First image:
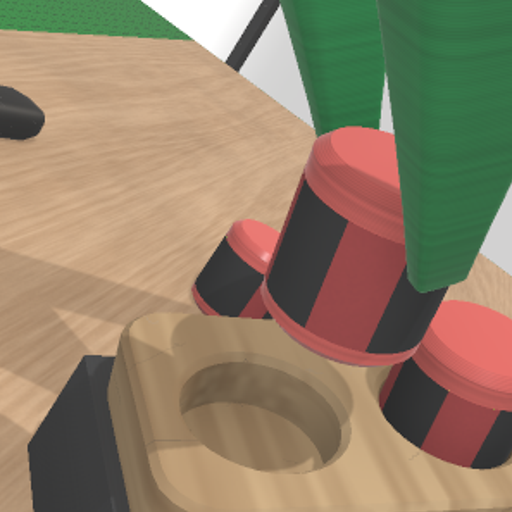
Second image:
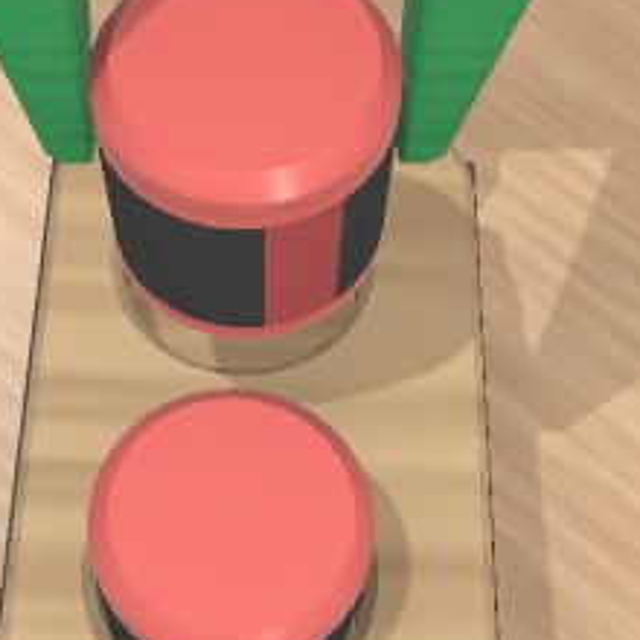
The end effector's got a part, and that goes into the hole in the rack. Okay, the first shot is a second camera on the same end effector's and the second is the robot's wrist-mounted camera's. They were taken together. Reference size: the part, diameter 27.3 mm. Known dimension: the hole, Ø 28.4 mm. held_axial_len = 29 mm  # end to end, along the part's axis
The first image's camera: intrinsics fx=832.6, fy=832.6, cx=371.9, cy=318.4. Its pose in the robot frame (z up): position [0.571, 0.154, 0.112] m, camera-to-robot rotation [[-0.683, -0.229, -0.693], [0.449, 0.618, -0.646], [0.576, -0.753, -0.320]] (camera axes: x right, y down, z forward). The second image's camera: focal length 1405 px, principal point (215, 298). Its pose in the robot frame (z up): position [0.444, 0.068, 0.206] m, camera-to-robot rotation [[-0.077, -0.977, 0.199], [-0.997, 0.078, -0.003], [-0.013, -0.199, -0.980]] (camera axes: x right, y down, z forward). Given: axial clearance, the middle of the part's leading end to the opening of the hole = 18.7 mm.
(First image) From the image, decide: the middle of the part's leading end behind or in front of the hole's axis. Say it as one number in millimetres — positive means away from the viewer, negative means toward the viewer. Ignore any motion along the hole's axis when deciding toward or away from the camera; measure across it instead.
4.2

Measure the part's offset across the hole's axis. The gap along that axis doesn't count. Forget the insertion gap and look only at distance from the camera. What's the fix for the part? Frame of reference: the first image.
Move it toward the camera.

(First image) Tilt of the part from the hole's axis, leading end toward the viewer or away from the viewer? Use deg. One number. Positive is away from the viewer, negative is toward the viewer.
1
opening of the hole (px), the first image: (264, 408)
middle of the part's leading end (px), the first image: (337, 320)
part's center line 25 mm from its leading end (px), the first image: (395, 188)
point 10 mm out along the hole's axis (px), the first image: (281, 362)
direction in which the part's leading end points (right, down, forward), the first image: [-0.36, 0.79, 0.50]
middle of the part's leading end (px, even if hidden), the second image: (248, 228)
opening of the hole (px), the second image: (242, 256)
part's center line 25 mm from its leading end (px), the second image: (244, 84)
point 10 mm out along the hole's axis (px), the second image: (244, 211)
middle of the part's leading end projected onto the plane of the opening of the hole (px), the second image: (245, 312)
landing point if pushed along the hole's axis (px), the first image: (303, 406)
